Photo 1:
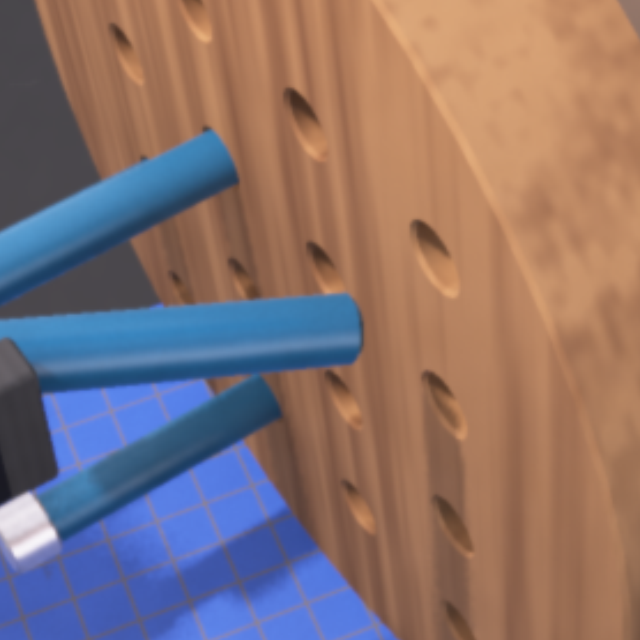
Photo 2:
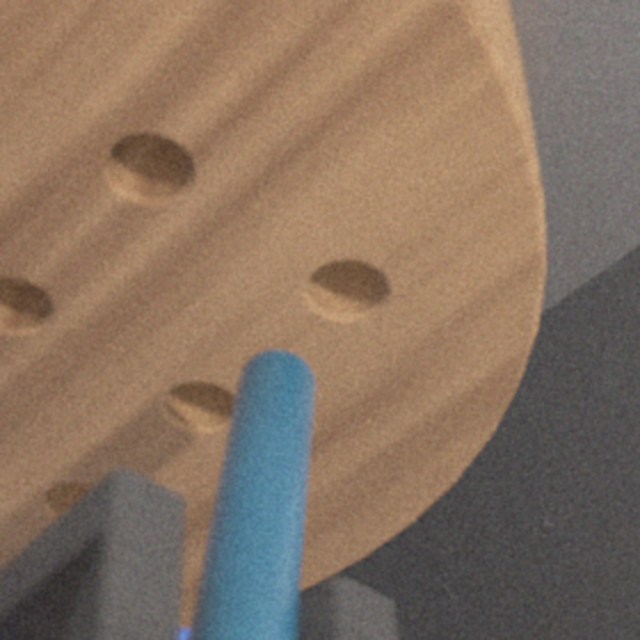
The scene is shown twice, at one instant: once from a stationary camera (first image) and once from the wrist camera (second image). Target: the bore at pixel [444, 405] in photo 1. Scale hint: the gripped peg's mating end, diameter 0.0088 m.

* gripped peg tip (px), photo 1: (353, 328)
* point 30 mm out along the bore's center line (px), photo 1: (250, 519)
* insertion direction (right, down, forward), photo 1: [0.81, -0.48, 0.34]
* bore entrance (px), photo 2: (200, 408)
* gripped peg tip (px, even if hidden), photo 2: (277, 381)
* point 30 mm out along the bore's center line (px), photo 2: (181, 611)
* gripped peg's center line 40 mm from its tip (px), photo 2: (249, 582)
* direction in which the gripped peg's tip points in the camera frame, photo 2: [0.08, -0.37, 0.92]
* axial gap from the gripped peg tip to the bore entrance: 10.3 mm
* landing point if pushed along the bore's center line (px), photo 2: (280, 316)
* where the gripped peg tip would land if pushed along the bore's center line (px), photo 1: (422, 289)
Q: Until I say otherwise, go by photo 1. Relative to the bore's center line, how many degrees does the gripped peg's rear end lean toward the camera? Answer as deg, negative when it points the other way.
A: +5
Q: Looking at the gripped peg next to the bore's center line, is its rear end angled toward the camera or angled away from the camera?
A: toward
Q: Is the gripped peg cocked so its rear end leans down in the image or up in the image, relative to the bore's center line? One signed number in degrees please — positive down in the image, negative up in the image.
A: -22
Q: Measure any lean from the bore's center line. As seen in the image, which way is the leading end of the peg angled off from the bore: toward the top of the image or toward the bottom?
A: bottom
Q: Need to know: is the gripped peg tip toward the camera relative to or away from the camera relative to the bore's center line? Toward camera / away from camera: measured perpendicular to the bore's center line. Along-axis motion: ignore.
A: toward
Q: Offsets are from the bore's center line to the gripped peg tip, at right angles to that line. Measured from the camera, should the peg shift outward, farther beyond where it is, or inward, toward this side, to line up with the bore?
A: Outward
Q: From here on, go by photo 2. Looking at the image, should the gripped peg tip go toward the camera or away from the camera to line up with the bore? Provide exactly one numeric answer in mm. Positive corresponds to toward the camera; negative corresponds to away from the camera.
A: -18.3
